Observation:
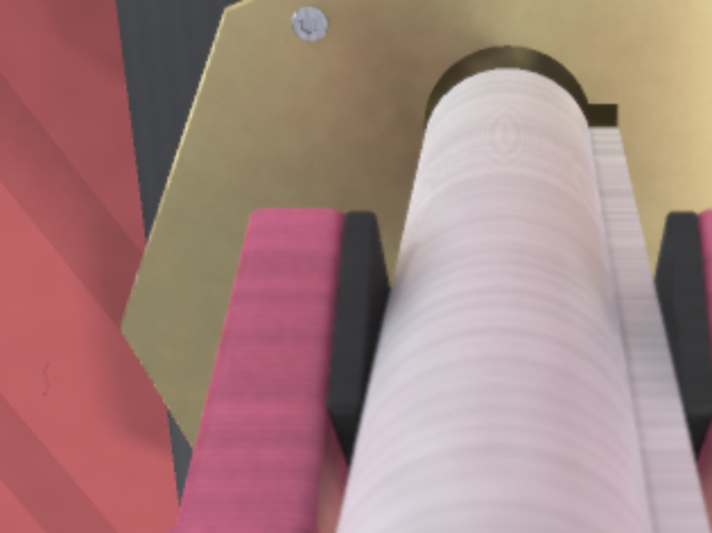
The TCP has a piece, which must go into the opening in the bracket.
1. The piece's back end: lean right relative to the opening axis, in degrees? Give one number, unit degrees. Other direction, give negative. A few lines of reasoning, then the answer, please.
Tip at [507, 145]
50 mm back along its center line: [500, 372]
If it were straight, that would be at [500, 372]
The difference has a component of 0.0 px left
At about 12.96 px/mm, that's 0.0 / 12.96 = 0.0 mm
Its back end leans asin(0.0 / 50) = 0° that way
=> 0

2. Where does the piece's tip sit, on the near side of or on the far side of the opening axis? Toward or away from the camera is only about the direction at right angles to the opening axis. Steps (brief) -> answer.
Tip at [507, 145], opening at [507, 126]
Gap along the axis ≈ 3.6 mm
Pushed straight in, it lands at [508, 135]
Its miss has a component of 8.6 px to the far side
Scale that way ≈ 7.89 px/mm
Offset = 8.6 / 7.89 = 1.1 mm
=> far side
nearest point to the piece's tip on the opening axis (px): [507, 137]
